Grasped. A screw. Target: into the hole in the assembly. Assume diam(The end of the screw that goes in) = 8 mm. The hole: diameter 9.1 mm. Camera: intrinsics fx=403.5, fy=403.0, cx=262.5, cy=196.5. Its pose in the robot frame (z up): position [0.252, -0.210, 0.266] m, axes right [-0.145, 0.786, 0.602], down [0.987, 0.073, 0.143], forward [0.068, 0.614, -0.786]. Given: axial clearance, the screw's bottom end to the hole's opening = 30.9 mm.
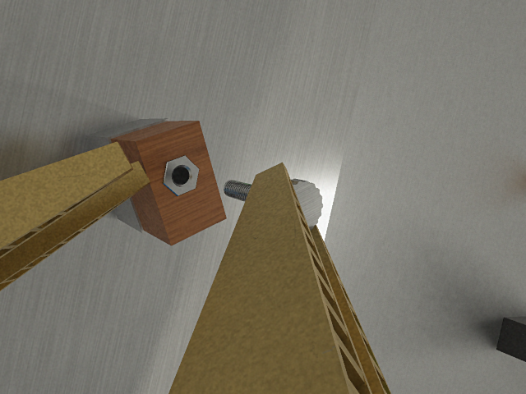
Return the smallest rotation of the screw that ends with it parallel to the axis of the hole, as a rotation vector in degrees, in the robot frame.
[-3, -1, 0]

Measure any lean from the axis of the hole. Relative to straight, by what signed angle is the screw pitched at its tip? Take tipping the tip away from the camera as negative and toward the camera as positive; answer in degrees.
-3°

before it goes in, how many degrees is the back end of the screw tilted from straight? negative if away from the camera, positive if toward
+3°

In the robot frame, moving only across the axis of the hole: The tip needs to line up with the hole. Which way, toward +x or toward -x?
-x

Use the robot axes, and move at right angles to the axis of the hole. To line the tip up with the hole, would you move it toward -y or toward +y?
-y

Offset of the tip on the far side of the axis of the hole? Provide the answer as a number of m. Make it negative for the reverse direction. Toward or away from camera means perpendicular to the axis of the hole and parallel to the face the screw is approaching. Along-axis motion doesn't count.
0.0093

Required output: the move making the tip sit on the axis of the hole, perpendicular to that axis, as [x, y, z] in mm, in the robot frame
[-1.4, -9.2, 0.0]

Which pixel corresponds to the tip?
[230, 188]

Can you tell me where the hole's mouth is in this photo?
[182, 176]

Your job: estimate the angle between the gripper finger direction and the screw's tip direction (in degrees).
38 degrees

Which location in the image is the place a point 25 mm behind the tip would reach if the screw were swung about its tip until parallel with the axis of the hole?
[264, 196]

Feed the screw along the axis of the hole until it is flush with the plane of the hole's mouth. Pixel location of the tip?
[198, 180]
